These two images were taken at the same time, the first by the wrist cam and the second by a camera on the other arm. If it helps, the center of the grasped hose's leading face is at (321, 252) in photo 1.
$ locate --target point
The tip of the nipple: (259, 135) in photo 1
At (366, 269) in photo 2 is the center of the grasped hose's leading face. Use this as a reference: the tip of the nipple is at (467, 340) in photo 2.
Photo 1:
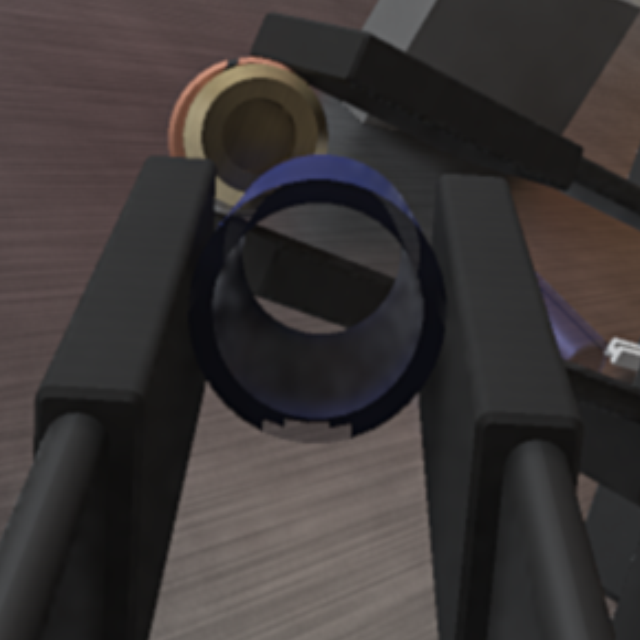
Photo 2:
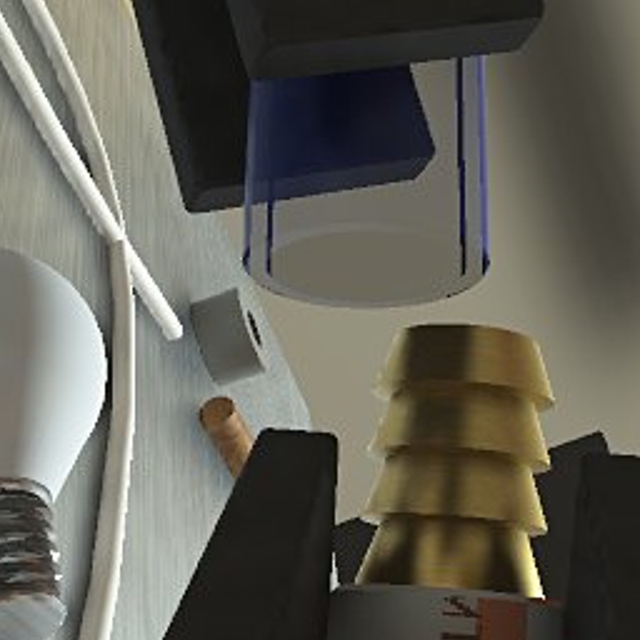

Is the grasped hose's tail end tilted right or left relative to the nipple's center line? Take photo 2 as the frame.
Left
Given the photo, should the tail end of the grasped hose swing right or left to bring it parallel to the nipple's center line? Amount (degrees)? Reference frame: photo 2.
Right, 5°
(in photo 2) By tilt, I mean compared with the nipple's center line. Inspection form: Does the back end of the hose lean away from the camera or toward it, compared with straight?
The back end leans 5° away from the camera.
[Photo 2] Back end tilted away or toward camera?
away
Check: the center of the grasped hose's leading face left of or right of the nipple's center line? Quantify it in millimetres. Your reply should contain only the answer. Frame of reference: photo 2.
Left, 9.3 mm
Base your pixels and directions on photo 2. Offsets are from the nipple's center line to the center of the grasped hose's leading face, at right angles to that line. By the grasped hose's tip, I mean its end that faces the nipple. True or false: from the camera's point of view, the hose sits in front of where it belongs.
True
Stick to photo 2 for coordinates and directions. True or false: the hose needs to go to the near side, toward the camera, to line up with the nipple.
False
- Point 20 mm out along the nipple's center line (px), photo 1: (272, 134)
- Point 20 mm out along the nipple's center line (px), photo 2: (482, 135)
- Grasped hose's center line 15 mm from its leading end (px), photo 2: (367, 110)
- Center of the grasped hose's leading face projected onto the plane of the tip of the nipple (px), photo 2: (363, 303)
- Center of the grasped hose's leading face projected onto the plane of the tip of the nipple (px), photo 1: (318, 250)
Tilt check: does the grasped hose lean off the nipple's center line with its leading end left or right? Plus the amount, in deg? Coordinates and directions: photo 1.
Right, 7°
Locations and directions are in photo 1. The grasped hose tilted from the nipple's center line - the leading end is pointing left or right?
Right
